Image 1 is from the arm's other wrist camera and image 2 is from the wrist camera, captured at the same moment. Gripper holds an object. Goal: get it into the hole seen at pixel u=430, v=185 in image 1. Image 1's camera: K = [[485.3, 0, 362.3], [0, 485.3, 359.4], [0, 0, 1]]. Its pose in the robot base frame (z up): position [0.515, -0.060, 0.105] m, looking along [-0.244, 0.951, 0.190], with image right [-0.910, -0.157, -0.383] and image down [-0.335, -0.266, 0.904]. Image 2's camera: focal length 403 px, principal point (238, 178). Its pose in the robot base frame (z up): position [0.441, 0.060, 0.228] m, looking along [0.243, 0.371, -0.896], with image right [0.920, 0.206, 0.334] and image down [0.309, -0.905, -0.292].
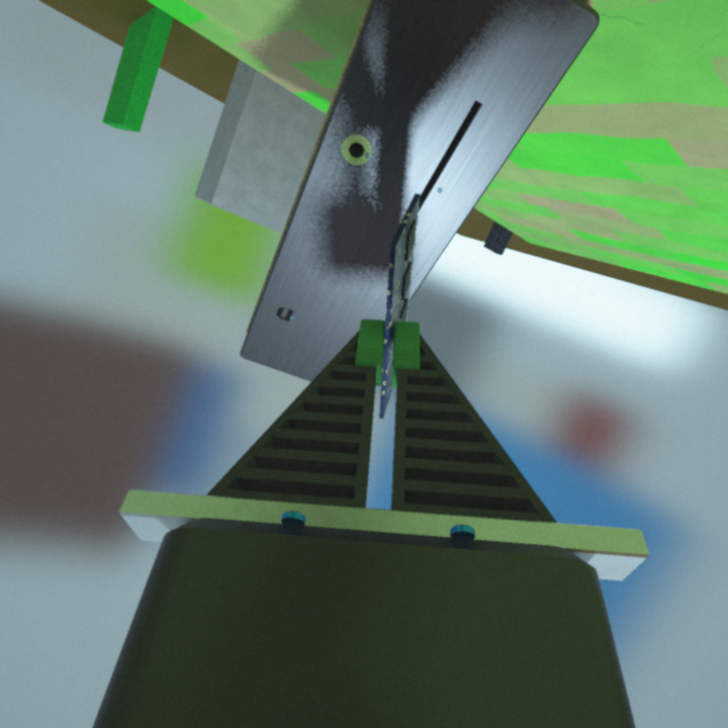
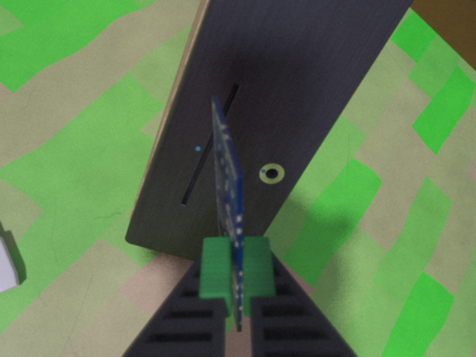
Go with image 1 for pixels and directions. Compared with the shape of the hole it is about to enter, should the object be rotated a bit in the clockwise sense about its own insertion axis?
Yes
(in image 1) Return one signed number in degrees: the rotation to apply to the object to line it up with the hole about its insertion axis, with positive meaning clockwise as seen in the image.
23.7
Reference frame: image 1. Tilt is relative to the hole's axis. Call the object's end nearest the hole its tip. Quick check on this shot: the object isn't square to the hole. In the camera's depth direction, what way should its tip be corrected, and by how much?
Toward the camera, 5.9°
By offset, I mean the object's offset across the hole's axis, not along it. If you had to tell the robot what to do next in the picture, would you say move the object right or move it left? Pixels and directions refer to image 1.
I'd say move it right.
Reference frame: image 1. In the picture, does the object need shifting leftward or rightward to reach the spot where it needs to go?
It needs shifting rightward.
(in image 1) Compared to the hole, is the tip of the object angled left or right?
Right.
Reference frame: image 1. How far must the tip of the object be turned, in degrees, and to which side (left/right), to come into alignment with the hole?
10.1 degrees, left
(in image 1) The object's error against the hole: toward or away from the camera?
Away
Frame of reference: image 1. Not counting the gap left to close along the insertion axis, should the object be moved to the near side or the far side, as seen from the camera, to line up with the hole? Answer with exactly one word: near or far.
near
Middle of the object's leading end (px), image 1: (408, 284)
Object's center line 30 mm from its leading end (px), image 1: (389, 336)
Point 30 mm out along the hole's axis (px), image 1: (431, 226)
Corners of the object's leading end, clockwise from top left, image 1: (414, 196), (419, 197), (403, 353), (399, 352)
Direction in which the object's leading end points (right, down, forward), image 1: [0.26, -0.64, 0.73]
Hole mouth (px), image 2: (207, 151)
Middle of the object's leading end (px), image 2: (218, 184)
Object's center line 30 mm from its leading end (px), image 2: (236, 256)
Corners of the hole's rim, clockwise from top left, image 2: (233, 86), (239, 88), (185, 204), (181, 203)
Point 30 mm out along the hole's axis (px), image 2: (203, 194)
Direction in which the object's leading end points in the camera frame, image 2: [-0.20, -0.65, 0.74]
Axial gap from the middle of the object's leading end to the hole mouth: 43.8 mm
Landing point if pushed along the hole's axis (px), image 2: (221, 120)
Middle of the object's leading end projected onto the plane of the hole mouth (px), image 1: (410, 219)
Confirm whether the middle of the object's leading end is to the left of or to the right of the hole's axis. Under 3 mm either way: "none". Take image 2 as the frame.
Right
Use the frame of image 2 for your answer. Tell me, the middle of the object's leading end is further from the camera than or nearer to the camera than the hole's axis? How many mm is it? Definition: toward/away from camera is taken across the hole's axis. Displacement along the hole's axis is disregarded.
Nearer, 15.7 mm
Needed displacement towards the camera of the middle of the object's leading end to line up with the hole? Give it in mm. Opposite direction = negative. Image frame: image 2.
-15.7
